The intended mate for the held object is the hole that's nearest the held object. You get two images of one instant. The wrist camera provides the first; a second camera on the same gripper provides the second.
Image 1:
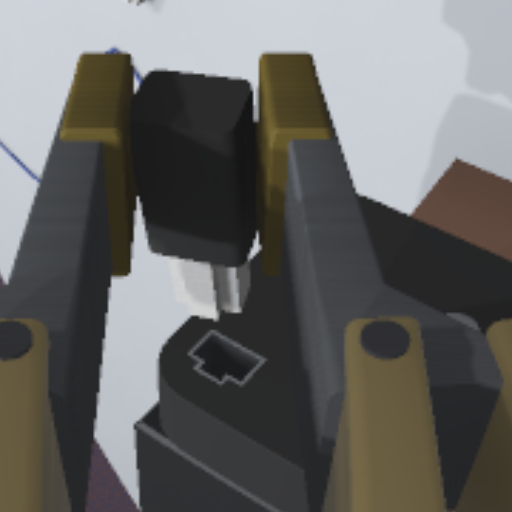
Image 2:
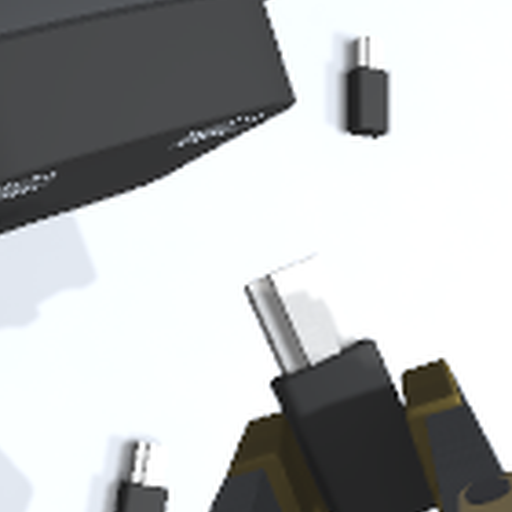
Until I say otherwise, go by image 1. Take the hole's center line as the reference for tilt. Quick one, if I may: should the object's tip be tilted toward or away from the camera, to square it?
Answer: Toward
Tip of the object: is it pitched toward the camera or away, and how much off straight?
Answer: Away, 5°
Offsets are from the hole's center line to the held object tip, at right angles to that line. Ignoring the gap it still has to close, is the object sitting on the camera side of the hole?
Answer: Yes
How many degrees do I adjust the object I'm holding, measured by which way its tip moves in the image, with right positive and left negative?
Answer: -6°
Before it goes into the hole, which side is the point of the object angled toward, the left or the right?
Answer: It's angled toward the right.
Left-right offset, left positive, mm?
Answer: 3.0 mm
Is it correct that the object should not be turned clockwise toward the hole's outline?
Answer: No
